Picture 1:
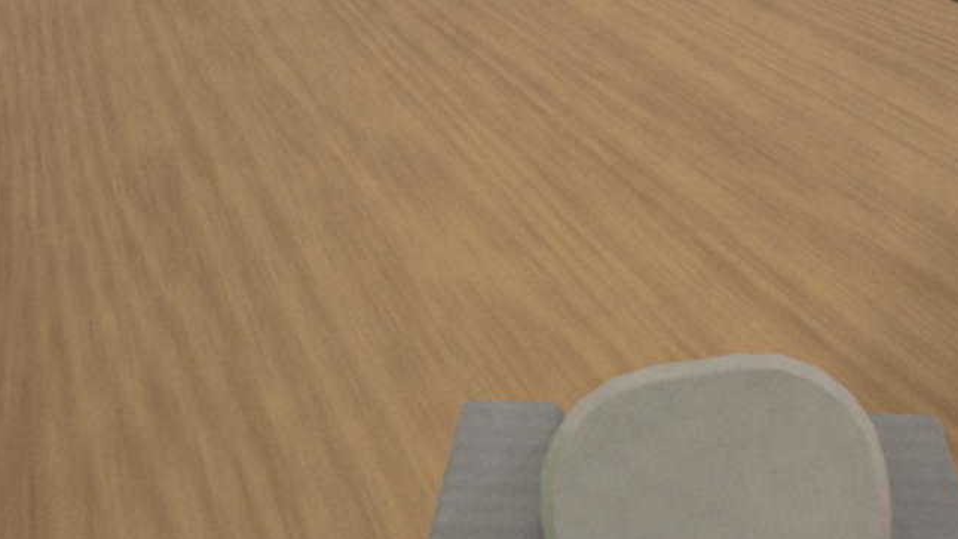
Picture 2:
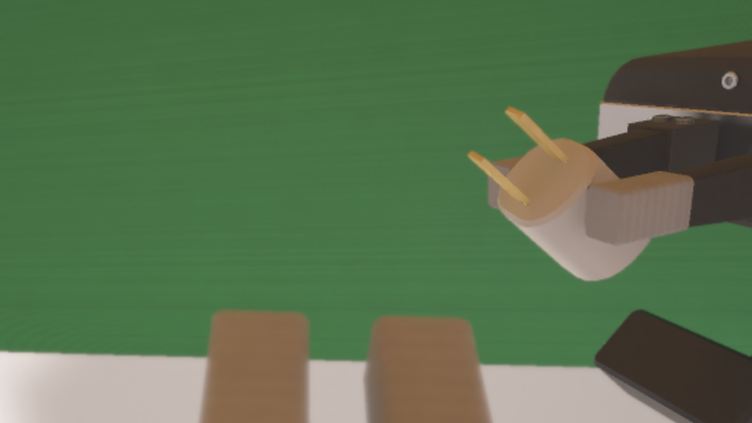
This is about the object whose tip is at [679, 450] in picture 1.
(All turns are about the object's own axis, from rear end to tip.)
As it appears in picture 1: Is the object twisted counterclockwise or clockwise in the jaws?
counterclockwise
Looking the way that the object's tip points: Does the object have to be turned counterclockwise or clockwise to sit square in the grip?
clockwise
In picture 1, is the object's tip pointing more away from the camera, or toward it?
away
